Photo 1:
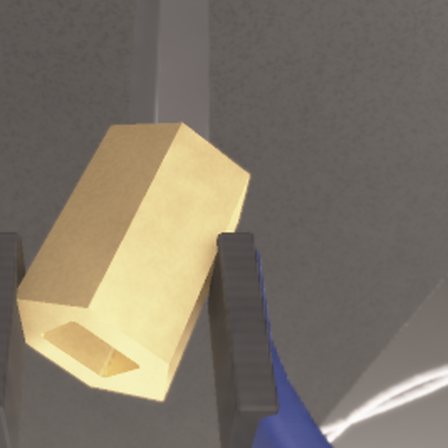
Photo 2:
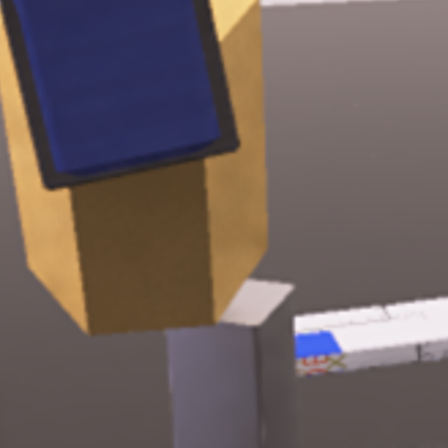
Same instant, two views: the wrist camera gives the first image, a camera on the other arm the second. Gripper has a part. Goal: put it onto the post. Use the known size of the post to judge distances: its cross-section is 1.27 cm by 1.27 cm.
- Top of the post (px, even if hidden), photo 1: (165, 178)
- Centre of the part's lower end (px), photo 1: (176, 173)
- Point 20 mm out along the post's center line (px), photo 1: (161, 270)
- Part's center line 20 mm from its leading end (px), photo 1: (132, 262)
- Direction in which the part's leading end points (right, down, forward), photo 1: [0.41, -0.74, 0.54]
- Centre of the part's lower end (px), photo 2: (148, 259)
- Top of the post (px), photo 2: (229, 299)
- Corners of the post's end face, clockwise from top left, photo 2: (161, 313), (203, 274), (295, 285), (258, 325)
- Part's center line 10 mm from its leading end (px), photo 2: (142, 196)
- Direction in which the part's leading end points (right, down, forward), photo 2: [0.04, 0.80, 0.60]
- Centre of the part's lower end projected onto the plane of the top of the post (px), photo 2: (151, 299)
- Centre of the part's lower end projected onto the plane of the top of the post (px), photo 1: (177, 148)
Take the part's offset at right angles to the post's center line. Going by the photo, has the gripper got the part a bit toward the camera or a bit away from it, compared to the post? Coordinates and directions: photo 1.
A bit toward the camera, 9.6 mm.
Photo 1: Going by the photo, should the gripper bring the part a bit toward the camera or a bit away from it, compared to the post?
A bit away from the camera, 9.6 mm.
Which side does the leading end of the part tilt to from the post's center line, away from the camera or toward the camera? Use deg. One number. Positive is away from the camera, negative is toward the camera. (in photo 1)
2
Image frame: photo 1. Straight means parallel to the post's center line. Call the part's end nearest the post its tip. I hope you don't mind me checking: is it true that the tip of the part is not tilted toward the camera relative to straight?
Yes
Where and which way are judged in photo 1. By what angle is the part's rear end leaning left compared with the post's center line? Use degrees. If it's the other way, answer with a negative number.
20
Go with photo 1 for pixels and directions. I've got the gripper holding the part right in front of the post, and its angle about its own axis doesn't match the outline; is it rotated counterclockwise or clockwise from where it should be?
It's rotated 4° clockwise from where it should be.
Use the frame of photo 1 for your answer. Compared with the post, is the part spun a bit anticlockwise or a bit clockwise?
clockwise
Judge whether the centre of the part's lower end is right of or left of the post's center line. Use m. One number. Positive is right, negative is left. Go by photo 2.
-0.0097
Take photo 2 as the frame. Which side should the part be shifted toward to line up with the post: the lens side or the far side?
the lens side
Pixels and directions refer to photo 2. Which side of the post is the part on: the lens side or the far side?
the far side
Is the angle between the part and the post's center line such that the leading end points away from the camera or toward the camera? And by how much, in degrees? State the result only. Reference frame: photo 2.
20° away
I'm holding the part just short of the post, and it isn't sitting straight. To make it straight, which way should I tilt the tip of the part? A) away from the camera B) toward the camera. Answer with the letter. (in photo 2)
B
